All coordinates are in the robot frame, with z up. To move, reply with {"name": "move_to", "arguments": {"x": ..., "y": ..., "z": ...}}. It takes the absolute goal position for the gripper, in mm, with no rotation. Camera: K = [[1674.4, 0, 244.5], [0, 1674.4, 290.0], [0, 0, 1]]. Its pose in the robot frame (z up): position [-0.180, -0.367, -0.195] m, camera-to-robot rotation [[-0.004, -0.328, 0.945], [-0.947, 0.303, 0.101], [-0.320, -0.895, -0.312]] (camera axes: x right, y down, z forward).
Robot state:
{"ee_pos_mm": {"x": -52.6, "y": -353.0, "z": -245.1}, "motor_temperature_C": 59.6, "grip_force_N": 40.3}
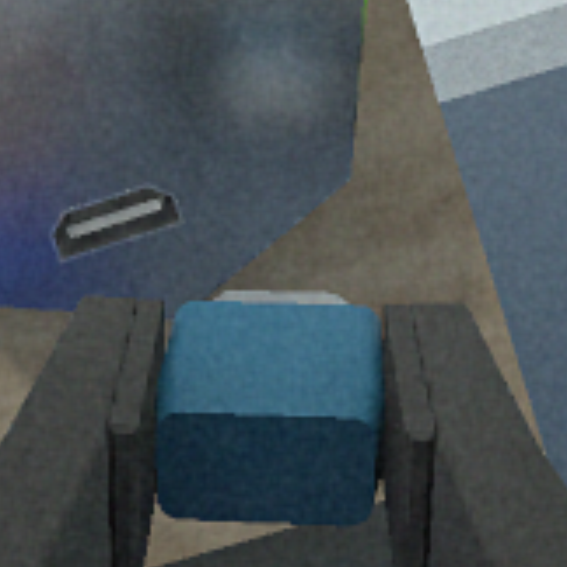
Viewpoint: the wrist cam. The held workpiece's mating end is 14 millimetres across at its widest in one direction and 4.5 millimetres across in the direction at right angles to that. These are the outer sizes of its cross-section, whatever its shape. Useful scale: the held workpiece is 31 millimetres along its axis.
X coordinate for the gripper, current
-52.6
